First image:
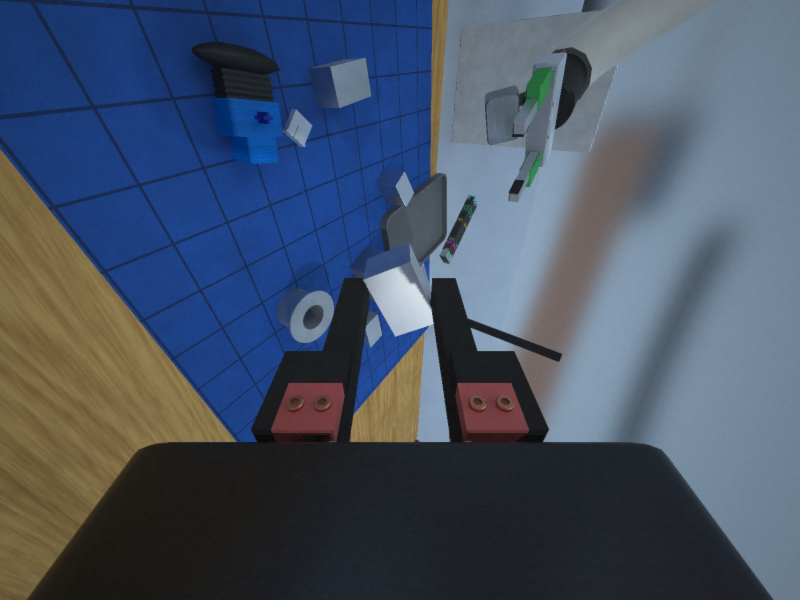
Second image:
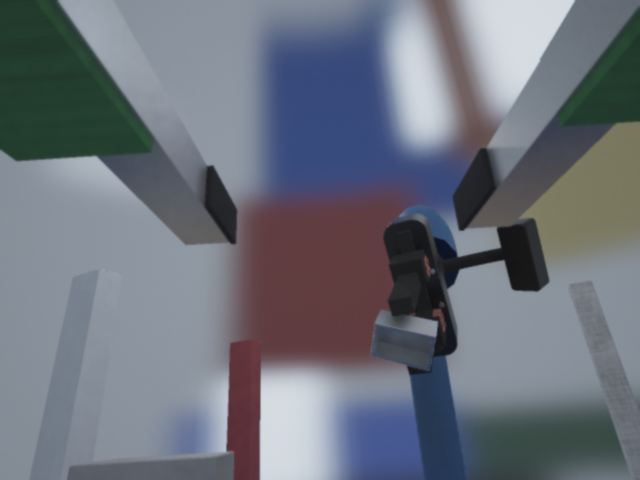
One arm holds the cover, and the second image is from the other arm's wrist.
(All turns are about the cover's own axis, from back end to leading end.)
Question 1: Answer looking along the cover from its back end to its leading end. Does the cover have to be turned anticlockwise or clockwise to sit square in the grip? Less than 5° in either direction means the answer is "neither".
clockwise
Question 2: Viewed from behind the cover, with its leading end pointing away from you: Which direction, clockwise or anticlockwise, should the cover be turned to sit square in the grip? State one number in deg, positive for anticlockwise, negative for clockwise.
-23
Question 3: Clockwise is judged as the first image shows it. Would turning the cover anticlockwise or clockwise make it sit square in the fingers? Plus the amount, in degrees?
clockwise, 23°
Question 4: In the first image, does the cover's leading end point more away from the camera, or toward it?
away
